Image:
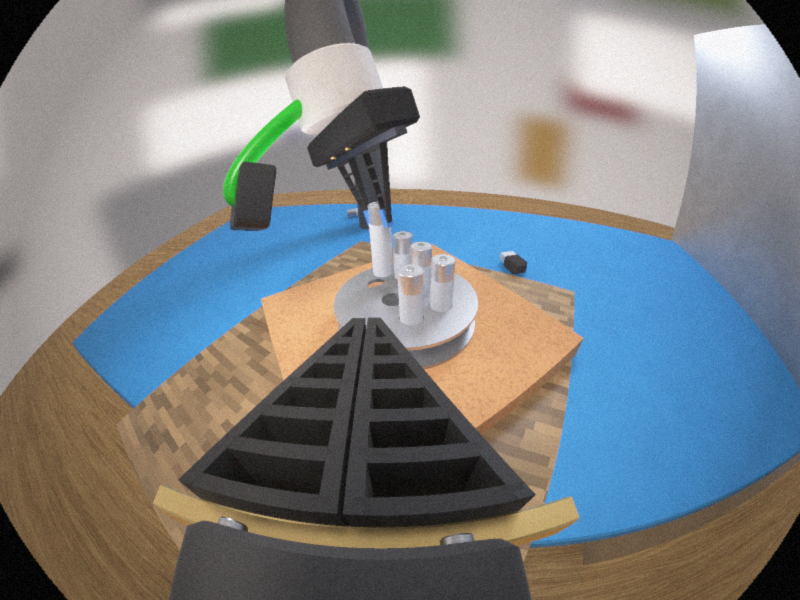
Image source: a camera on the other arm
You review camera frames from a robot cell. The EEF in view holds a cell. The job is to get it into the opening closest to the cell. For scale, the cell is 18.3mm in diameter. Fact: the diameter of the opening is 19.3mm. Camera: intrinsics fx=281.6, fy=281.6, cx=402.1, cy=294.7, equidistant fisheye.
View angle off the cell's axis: 60°
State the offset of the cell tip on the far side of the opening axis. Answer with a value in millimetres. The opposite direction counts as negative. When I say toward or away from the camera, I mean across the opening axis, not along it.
2.2
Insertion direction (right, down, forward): [0.03, 0.83, 0.56]
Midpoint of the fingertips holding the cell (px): (380, 225)
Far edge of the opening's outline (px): (376, 279)
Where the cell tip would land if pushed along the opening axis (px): (384, 282)
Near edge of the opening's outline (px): (377, 289)
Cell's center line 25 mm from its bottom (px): (381, 247)
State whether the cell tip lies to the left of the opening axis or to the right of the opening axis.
Right
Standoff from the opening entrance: 10.9 mm
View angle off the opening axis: 58°
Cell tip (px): (383, 272)
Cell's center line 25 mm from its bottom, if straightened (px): (381, 247)
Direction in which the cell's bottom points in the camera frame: [0.02, 0.82, 0.58]
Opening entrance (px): (377, 284)
